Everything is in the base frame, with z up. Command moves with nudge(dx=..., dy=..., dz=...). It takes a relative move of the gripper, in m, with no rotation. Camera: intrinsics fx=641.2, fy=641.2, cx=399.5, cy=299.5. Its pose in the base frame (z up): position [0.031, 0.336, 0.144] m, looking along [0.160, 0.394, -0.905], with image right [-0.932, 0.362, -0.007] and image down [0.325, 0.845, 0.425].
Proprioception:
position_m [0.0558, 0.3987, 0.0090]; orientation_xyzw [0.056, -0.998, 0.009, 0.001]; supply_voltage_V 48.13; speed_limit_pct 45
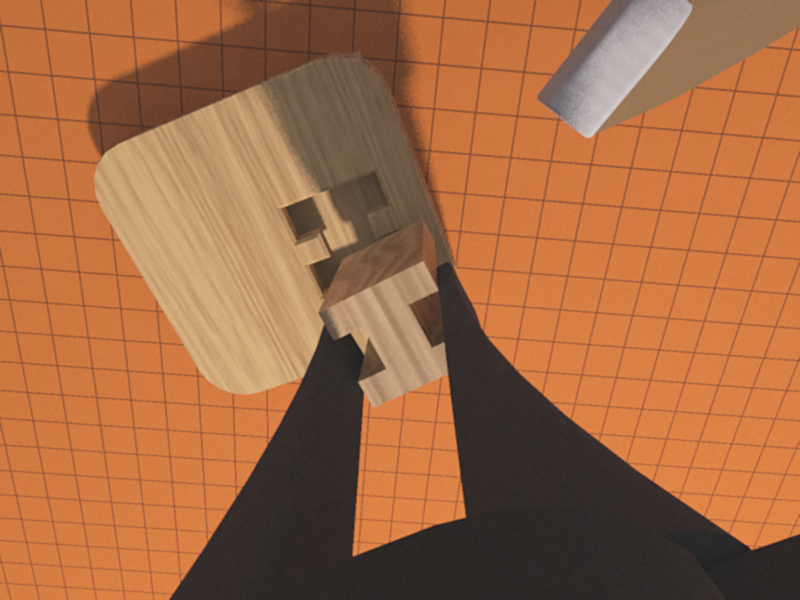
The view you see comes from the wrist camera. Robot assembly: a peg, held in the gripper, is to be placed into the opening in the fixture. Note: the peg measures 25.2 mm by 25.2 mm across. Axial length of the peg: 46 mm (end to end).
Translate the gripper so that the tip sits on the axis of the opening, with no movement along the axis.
nudge(dx=0.0107, dy=-0.0158, dz=0.0000)
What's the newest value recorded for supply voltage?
48.13 V
